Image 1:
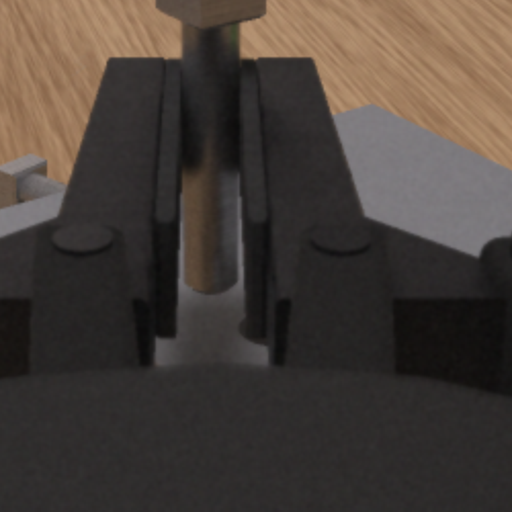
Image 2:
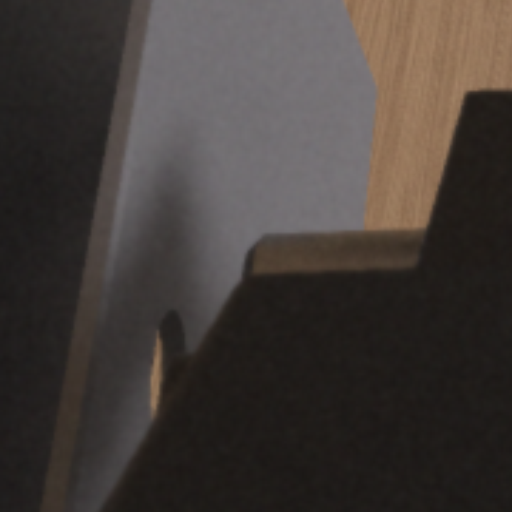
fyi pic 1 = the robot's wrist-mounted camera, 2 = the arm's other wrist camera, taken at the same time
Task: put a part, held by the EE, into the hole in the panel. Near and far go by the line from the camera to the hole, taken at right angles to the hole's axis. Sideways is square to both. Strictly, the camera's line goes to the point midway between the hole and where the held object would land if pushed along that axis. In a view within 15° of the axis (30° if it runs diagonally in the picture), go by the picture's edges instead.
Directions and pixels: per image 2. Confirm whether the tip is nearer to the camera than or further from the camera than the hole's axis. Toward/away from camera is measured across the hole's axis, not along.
nearer
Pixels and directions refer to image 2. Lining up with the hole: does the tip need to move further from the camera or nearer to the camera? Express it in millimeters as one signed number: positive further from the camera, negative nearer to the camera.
4.9
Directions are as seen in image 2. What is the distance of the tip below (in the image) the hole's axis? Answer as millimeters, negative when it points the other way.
-4.9
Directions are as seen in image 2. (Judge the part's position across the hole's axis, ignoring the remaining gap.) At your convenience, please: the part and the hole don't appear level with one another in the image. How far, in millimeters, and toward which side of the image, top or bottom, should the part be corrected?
Toward the bottom, 4.9 mm
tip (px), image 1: (210,285)
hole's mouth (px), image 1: (272,328)
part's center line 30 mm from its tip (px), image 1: (210,20)
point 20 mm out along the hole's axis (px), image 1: (275,162)
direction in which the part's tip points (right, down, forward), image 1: [0.00, 0.93, 0.37]
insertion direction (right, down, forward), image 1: [0.00, 0.93, 0.38]
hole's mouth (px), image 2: (168,374)
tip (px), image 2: (250,286)
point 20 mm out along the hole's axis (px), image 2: (491,365)
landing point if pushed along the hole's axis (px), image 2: (151,289)
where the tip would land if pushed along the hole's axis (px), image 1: (210,334)
